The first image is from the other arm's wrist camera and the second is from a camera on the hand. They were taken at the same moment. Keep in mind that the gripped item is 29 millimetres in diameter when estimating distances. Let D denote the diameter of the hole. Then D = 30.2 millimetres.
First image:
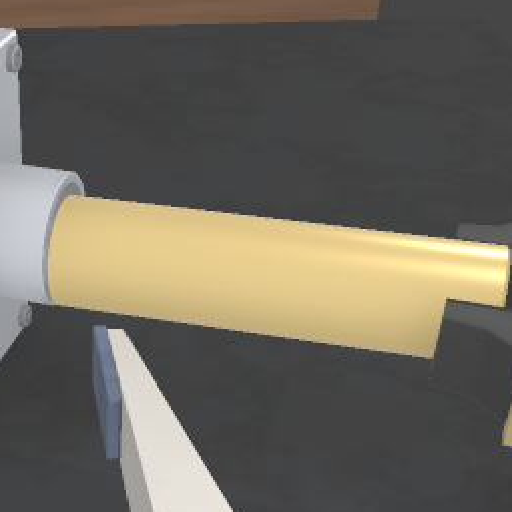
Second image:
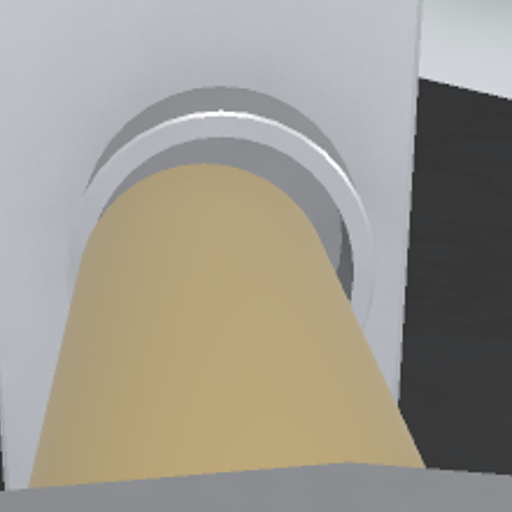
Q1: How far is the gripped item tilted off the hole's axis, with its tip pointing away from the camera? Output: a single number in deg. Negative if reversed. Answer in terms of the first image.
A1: -1
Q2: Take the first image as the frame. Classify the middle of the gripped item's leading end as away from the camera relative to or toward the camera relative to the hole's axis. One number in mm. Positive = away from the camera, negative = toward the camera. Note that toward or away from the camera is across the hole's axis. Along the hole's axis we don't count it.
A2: -1
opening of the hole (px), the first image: x=65, y=239
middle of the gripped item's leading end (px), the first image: x=65, y=250
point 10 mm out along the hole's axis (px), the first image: x=101, y=245
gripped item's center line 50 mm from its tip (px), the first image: x=253, y=275
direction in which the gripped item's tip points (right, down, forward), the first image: [-0.95, -0.17, 0.25]
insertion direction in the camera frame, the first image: [-0.94, -0.20, 0.26]
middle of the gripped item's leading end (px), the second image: x=204, y=296
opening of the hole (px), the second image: x=220, y=277
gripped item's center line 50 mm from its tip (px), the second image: x=218, y=438
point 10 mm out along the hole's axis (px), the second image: x=220, y=299
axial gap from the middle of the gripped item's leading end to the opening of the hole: 1 mm
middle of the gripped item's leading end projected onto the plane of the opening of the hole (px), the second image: x=204, y=295
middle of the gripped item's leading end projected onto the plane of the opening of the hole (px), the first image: x=63, y=250
